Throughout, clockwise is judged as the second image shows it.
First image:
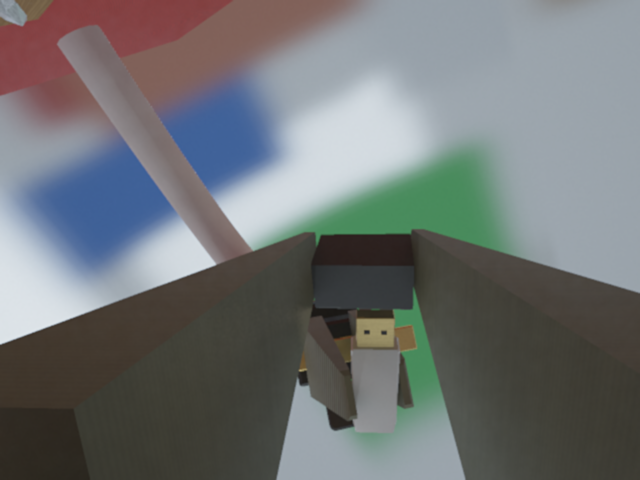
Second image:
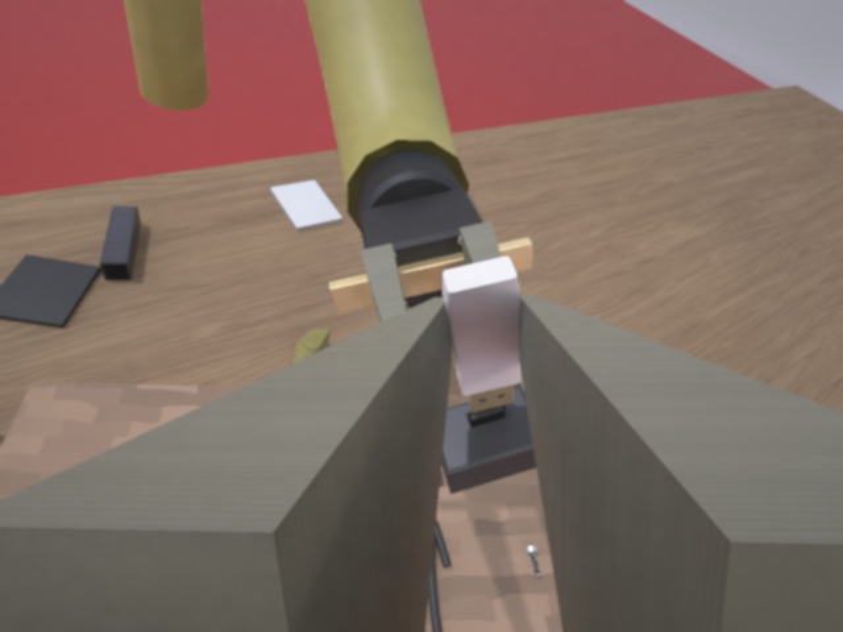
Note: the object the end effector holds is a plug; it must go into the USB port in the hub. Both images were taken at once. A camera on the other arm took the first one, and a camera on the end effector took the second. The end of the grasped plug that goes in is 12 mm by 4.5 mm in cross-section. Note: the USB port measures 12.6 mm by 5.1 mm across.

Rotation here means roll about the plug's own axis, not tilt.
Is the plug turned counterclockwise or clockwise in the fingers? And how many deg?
counterclockwise, 13°

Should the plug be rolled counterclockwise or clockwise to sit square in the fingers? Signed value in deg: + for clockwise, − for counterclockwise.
+13

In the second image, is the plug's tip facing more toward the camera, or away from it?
away
